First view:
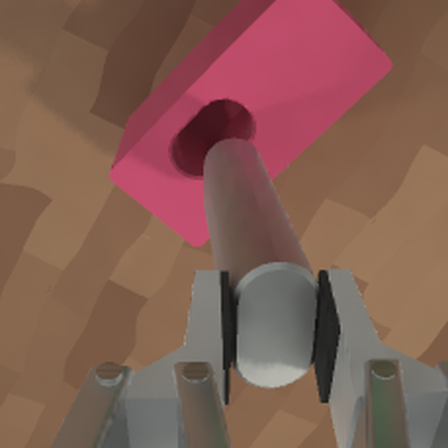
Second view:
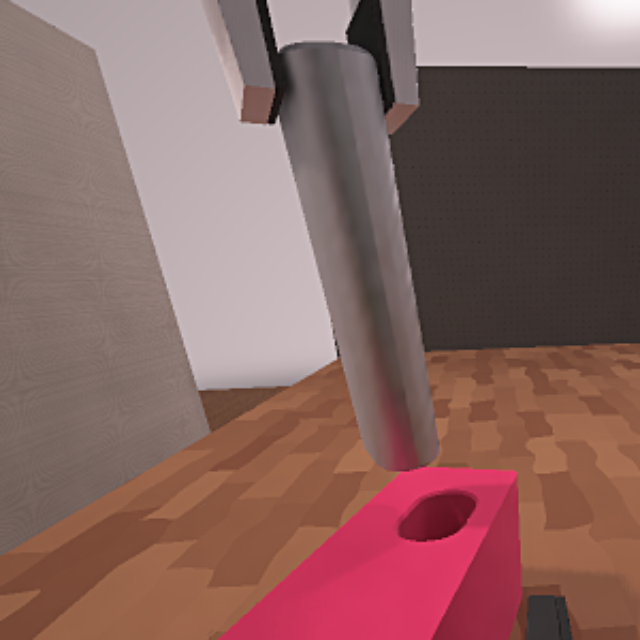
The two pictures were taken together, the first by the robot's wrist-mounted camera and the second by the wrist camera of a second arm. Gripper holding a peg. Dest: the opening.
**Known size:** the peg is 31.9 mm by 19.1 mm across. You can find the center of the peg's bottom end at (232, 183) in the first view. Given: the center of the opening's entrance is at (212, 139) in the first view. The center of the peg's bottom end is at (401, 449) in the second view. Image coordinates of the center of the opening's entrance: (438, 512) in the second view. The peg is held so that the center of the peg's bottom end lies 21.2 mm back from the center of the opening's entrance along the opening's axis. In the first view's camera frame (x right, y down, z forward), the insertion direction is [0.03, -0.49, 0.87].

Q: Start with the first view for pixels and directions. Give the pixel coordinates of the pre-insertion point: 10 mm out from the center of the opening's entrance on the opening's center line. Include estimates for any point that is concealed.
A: (211, 150)

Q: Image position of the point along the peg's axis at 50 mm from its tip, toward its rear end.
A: (251, 247)

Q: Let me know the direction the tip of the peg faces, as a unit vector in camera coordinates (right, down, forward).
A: [-0.06, -0.40, 0.91]

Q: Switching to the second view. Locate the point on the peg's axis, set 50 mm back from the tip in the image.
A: (364, 276)

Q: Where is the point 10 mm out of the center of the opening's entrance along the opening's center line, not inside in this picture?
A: (435, 484)

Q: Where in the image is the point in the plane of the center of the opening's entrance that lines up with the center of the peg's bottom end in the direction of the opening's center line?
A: (410, 510)

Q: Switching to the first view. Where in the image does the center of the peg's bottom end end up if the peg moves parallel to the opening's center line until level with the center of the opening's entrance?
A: (231, 157)

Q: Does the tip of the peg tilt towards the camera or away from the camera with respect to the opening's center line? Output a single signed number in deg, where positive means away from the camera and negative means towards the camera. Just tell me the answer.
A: 6

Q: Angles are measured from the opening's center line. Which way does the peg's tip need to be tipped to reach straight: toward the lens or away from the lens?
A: Toward the lens, by 6°.

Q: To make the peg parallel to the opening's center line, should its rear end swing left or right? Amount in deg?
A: left, 5°

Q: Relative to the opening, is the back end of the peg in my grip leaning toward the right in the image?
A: Yes

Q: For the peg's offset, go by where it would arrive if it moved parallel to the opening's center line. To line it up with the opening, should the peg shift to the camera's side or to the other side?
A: the camera's side

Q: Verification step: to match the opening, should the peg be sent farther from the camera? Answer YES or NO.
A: NO

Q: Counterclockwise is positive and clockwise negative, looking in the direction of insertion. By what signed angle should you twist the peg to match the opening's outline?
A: -42°

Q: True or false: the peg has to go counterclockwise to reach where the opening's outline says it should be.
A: False.
